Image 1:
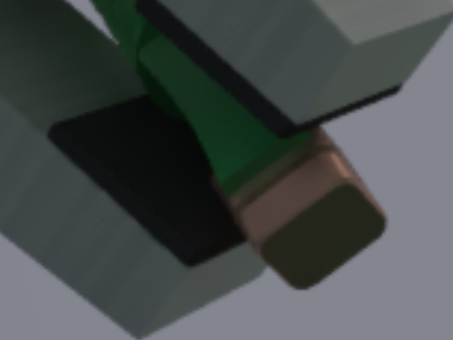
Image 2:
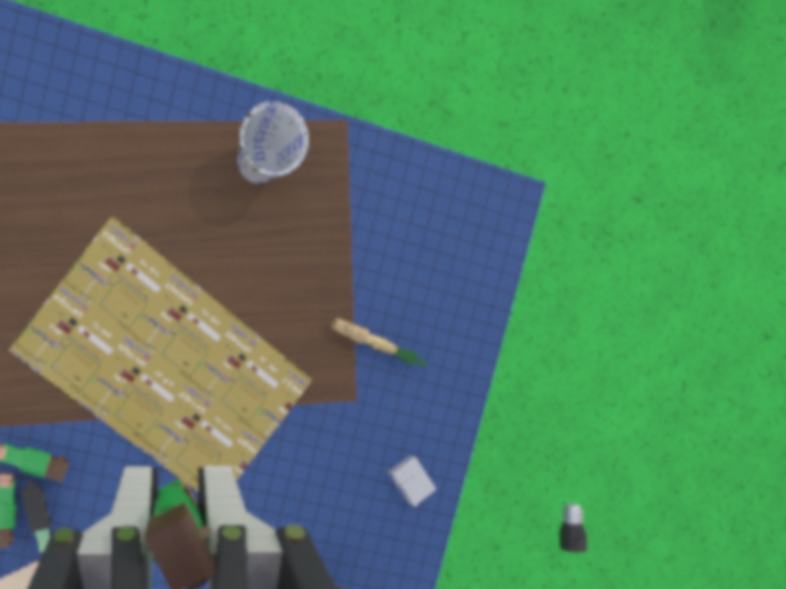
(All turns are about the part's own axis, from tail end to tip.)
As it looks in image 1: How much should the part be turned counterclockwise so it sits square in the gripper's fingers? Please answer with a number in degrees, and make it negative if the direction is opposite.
26
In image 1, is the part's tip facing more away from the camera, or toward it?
toward
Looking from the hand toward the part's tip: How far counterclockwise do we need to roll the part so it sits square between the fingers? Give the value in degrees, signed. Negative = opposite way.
-26
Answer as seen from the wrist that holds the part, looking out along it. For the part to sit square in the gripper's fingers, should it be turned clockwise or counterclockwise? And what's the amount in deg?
clockwise, 26 deg
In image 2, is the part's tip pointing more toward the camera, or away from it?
away
